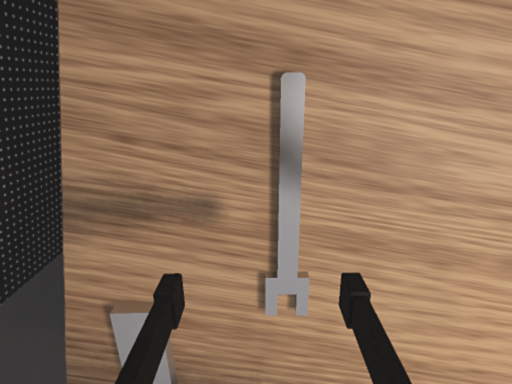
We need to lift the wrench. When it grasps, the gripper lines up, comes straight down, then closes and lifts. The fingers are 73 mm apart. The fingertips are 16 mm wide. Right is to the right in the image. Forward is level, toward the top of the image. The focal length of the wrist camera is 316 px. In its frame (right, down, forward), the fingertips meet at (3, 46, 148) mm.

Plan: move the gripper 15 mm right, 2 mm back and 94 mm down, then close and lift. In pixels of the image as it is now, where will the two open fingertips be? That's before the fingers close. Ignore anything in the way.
(232, 215) and (329, 214)

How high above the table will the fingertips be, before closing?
6 mm

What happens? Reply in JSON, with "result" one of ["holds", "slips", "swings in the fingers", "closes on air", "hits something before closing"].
{"result": "holds"}

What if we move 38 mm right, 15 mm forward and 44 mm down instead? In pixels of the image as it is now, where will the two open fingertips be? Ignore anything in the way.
(264, 223) and (389, 222)

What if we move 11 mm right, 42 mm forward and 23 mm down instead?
(209, 190) and (356, 189)

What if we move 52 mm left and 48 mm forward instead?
(54, 194) and (226, 192)

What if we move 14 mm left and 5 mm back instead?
(155, 299) and (309, 298)

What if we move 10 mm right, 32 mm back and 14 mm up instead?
(203, 367) and (361, 367)

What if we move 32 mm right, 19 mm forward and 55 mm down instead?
(254, 209) and (373, 208)

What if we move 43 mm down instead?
(200, 246) and (322, 245)
